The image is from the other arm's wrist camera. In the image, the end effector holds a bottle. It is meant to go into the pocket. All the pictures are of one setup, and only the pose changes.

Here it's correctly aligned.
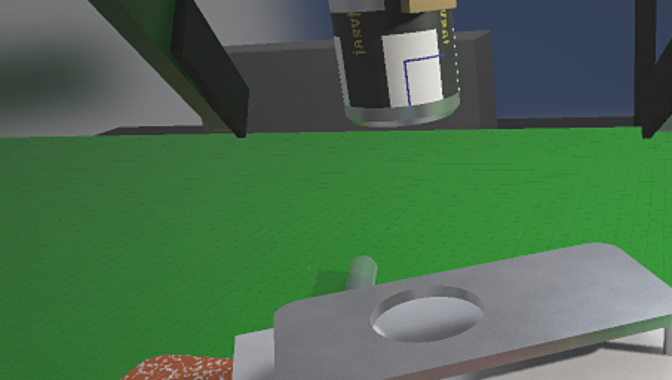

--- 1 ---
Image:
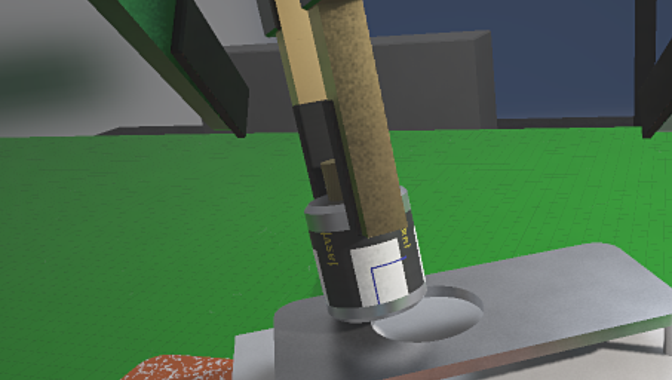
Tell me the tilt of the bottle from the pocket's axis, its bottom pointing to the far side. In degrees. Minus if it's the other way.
-9.0
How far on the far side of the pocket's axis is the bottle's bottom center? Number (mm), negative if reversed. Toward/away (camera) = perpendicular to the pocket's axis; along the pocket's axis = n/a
5.0
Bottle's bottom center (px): [378, 304]
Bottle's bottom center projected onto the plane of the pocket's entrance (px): [379, 311]
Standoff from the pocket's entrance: 2.7 mm
